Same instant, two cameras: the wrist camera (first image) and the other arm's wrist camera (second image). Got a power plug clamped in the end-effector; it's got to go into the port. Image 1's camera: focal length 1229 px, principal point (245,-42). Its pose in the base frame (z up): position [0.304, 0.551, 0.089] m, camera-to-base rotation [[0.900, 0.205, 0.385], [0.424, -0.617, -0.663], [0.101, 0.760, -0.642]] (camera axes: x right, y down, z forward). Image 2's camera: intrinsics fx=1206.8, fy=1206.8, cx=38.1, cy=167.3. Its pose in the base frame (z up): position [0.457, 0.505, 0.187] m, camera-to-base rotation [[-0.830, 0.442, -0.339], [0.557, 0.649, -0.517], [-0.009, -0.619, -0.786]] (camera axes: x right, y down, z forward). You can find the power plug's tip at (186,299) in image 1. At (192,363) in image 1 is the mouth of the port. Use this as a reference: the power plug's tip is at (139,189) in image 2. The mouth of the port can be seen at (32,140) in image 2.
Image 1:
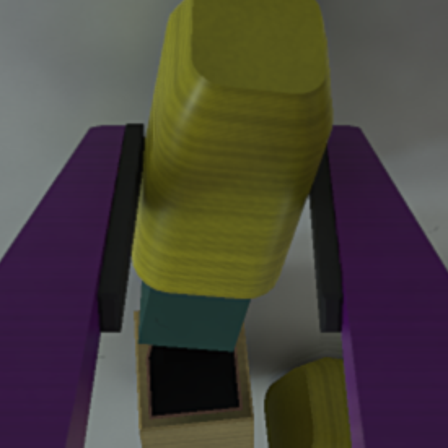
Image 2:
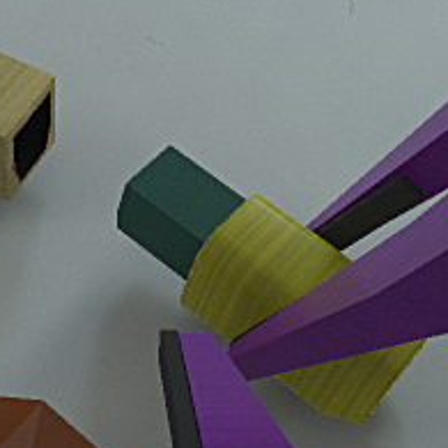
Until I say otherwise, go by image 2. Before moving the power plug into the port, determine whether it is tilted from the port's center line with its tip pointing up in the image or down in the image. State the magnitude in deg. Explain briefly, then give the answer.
Tip at (139,189)
50 mm back along its center line: (374,365)
If it were straight, that would be at (407,311)
The difference has a component of 62.2 px down in the image
At about 6.07 px/mm, that's 62.2 / 6.07 = 10.2 mm
Its back end leans asin(10.2 / 50) = 12° that way, so its tip points up in the image
Final answer: up, 12°
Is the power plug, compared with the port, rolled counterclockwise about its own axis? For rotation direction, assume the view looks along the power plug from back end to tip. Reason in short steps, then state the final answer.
Across its tip, its midline runs from (117,208) to (160,170)
Matched to the port, that would run from (116,210) to (161,168)
So it's rolled about 6° clockwise
Final answer: no
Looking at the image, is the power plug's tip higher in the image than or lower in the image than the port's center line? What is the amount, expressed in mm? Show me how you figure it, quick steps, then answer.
Tip at (139,189), port at (32,140)
Gap along the axis ≈ 22.3 mm
Pushed straight in, it lands at (32,140)
Its miss has a component of 0.0 px down in the image
Scale that way ≈ 5.42 px/mm
Offset = 0.0 / 5.42 = 0.0 mm
Final answer: 0.0 mm
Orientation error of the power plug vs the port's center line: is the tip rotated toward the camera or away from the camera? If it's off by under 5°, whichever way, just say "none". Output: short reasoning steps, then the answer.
If it were straight, the power plug would be seen about 76° from end-on
It's seen about 75° from end-on
Its back end leans 76 - 75 = 1° toward the camera, so its tip points away from the camera
Final answer: none
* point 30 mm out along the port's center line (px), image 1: (184,274)
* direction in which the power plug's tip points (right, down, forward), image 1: [-0.17, 0.72, 0.67]
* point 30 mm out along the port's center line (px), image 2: (178,206)
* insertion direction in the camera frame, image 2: [-0.86, -0.40, 0.32]
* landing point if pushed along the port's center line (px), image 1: (192,363)
